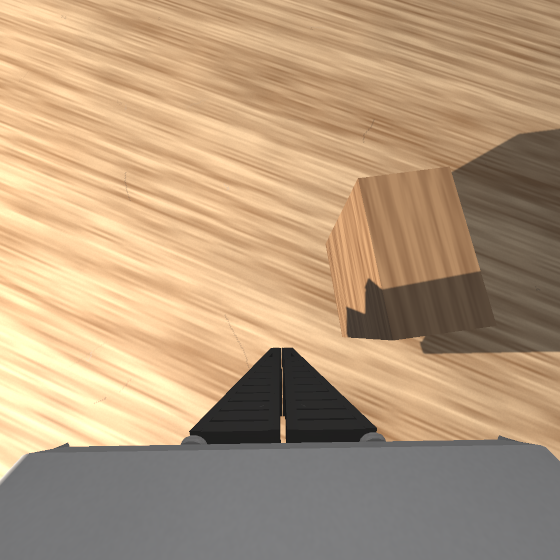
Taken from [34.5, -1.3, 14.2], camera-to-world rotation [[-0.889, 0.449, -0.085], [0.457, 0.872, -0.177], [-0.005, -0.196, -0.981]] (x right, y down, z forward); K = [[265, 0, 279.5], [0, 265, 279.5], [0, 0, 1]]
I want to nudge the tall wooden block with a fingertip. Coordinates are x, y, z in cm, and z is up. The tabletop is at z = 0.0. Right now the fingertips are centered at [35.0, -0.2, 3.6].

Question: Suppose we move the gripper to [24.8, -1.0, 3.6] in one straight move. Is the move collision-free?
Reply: No
